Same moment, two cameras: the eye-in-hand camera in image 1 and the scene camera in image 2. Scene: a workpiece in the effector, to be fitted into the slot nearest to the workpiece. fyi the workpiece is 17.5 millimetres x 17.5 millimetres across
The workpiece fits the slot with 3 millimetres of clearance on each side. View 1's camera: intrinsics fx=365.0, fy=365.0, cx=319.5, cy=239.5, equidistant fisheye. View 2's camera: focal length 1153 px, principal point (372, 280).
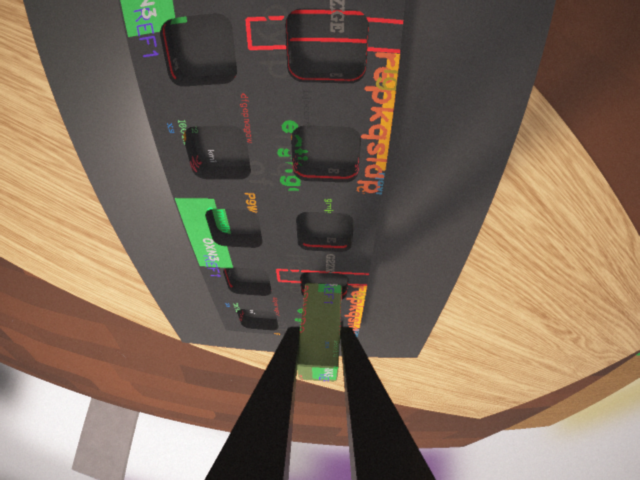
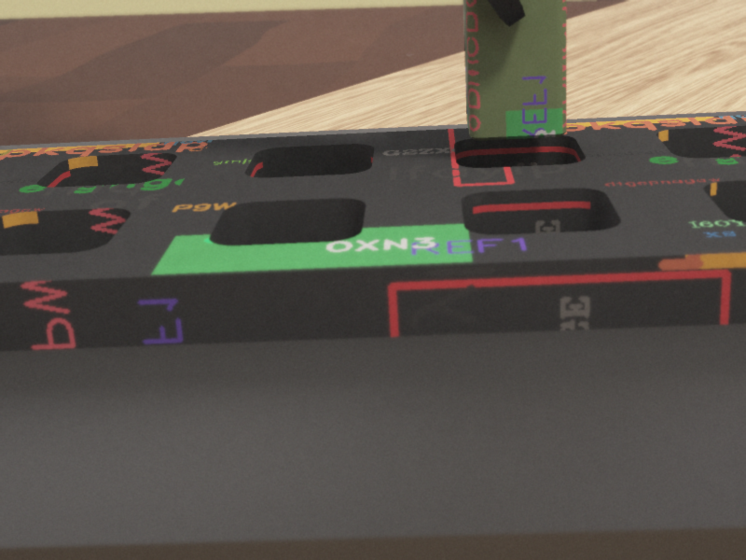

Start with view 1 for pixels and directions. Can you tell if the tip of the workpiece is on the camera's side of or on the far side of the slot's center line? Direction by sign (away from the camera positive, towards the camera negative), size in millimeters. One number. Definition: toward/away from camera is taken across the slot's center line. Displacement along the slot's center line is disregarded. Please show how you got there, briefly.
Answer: View 1: leading end at (323, 293), slot at (324, 286)
View 2: leading end at (515, 128), slot at (517, 150)
Let g be the gap along the axis, d the offset away from view 1's camera, and s the offset to the right in view 1
s ≈ -0.2 mm
In view 1 it looks 3.2 mm out along the axis: 0.82 g + 0.57 d = 3.2
In view 2 it looks -0.4 mm across the axis (right is positive): 1.0 d - 0.05 s = -0.4
Solving: g = 4.2 mm, d = -0.4 mm
Final answer: -0.4

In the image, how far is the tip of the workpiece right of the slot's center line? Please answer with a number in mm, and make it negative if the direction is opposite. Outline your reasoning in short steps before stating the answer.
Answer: Leading end at (323, 293), slot at (324, 286)
Gap along the axis ≈ 4.2 mm
Pushed straight in, it lands at (323, 286)
Its miss has a component of 0.3 px left
Scale that way ≈ 2.0 px/mm
Offset = 0.3 / 2.0 = 0.2 mm
Final answer: -0.2
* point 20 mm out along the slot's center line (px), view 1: (321, 321)
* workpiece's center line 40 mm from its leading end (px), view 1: (318, 368)
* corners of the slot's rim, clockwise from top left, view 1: (299, 271), (349, 273), (346, 300), (301, 298)
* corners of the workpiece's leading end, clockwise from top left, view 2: (469, 121), (553, 117), (563, 136), (473, 140)
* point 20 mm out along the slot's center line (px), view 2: (516, 43)
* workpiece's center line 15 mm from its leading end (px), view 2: (513, 48)
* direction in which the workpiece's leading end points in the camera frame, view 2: [0.06, 0.94, 0.34]
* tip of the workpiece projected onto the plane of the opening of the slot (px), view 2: (515, 150)

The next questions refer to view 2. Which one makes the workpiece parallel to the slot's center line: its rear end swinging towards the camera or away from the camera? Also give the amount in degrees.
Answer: 0°
